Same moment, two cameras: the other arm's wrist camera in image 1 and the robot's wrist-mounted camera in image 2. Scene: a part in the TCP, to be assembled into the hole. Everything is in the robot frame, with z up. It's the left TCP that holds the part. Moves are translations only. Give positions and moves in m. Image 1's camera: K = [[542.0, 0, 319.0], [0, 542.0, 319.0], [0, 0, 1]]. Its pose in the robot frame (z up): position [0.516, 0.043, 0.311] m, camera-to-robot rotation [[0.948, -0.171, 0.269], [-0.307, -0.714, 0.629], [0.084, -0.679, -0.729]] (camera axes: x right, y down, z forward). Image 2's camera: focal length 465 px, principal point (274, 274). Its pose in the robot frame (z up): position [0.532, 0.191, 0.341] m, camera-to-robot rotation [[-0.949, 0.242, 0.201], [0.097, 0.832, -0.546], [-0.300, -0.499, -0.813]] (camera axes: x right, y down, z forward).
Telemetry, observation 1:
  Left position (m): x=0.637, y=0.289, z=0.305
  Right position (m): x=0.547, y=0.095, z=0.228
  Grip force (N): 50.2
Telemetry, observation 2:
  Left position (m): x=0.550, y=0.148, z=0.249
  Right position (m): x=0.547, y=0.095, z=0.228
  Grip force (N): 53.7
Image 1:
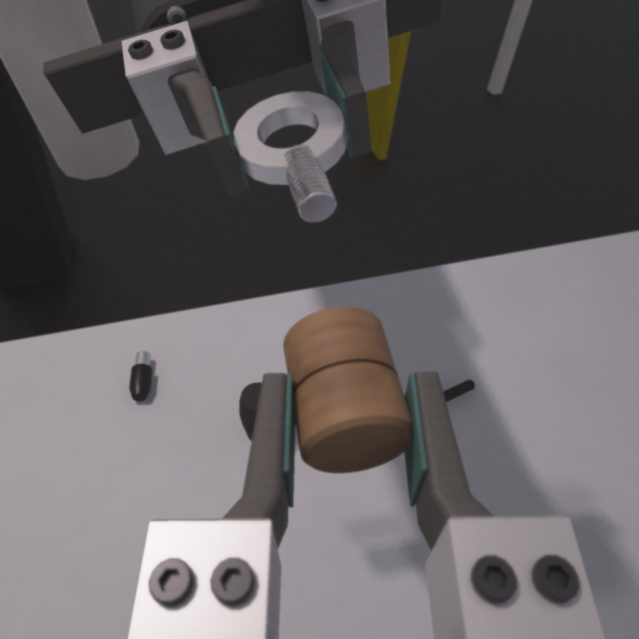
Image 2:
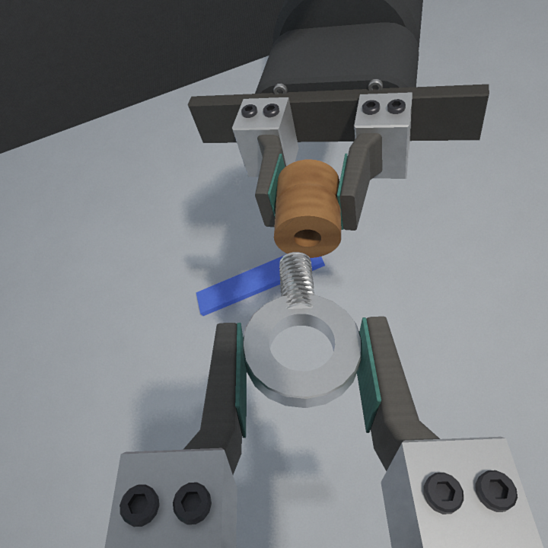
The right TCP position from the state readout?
x=0.547, y=0.095, z=0.228
